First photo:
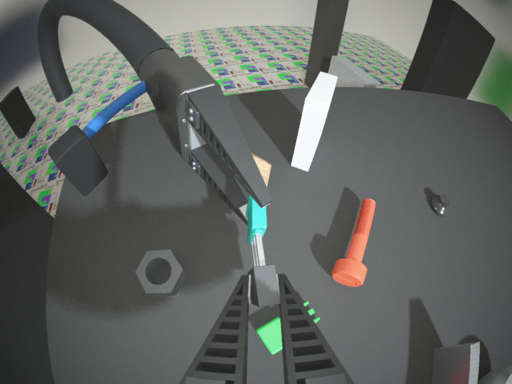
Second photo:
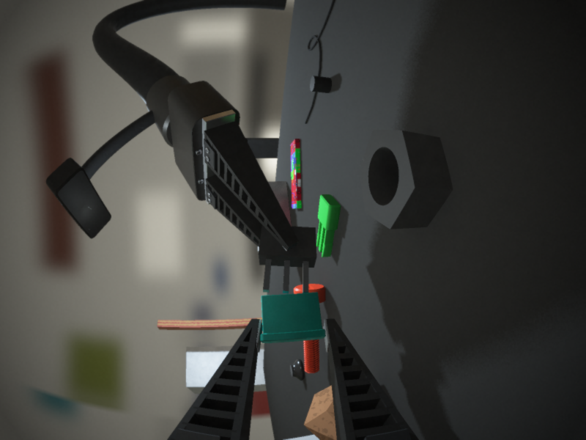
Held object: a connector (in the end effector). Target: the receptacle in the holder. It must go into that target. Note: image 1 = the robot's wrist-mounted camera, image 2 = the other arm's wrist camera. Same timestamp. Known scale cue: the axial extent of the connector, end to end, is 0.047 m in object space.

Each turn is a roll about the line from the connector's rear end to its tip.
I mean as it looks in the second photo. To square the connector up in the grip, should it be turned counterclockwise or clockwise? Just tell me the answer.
Clockwise
